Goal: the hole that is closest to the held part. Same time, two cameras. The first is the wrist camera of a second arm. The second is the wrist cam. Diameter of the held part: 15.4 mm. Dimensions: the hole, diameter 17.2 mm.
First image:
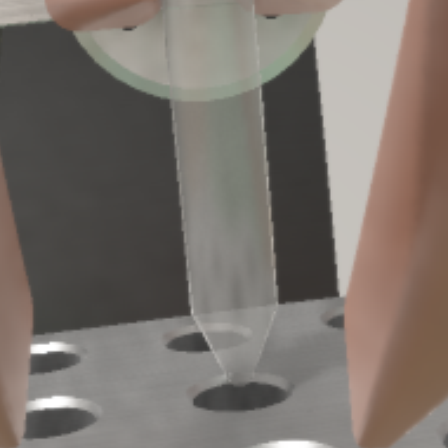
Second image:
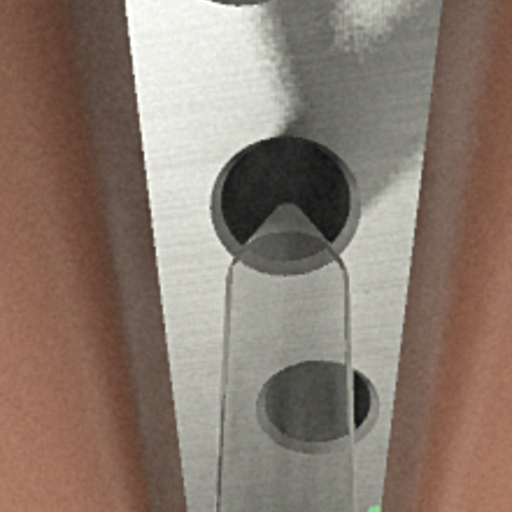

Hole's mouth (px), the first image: (239, 391)
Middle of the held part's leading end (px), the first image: (240, 381)
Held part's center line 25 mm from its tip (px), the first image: (229, 247)
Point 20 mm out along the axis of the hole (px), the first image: (231, 284)
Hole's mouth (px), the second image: (285, 210)
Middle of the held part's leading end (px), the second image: (288, 216)
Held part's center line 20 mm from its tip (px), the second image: (287, 320)
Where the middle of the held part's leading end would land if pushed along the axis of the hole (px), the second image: (288, 208)
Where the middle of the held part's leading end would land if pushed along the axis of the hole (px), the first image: (241, 390)
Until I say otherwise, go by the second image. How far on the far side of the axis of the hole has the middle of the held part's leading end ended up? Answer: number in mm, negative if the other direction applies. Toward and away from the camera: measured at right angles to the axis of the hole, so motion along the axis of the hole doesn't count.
0
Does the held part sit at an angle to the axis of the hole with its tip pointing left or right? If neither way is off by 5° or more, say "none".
none
